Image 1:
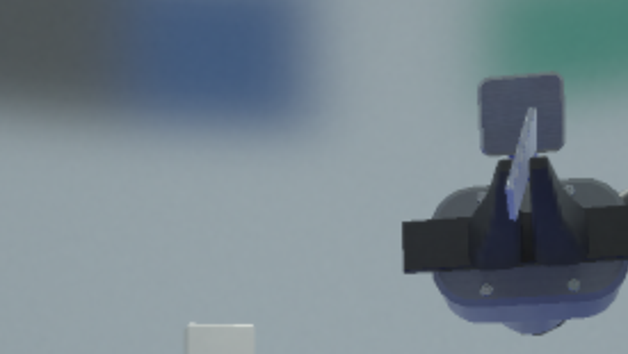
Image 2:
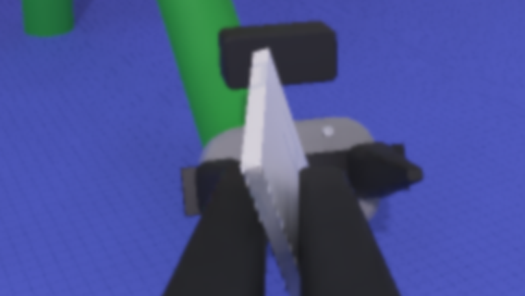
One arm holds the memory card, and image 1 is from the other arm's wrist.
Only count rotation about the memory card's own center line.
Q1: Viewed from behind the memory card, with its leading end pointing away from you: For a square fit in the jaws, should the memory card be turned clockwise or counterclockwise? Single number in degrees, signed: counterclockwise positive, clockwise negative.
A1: -18

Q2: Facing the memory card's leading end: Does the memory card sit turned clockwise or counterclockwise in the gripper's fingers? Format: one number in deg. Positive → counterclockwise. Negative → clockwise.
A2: -18
